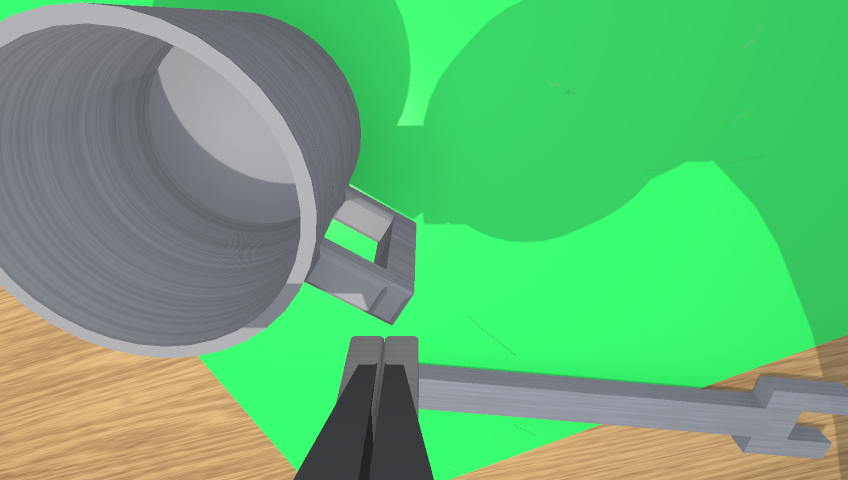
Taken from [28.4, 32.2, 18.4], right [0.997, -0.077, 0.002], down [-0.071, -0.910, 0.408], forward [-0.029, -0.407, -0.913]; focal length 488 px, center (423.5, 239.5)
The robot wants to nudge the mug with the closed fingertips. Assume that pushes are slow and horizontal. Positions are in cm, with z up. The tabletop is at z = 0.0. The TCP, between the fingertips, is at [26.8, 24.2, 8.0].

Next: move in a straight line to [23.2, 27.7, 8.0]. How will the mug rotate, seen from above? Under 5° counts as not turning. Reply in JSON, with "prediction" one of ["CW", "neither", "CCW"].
{"prediction": "neither"}
